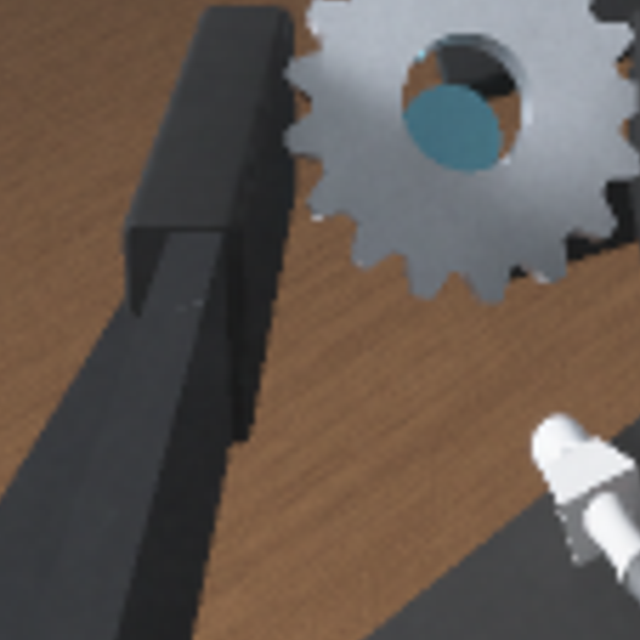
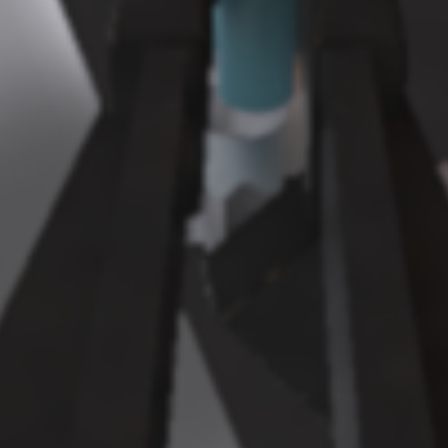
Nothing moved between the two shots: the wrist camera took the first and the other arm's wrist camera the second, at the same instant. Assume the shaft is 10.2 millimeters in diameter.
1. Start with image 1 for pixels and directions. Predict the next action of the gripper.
Swing the grasped gear's rear end 5.5 deg left, pivoting on its leading end. Shift the grasped gear 1.1 mm left and 2.5 mm toward the bottom of the picture. Then guide it straight on.
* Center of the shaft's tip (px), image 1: [448, 138]
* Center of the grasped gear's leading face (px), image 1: [459, 109]
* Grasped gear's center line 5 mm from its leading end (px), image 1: [464, 104]
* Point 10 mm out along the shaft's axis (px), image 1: [447, 130]
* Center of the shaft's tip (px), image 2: [256, 86]
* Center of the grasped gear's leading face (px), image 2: [239, 108]
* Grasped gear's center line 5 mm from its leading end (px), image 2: [239, 145]
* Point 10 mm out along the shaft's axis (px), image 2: [256, 155]
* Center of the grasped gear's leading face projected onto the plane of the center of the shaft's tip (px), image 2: [239, 95]
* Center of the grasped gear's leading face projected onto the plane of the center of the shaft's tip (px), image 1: [459, 111]
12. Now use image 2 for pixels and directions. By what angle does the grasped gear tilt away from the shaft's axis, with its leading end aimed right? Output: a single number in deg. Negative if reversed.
-0.9
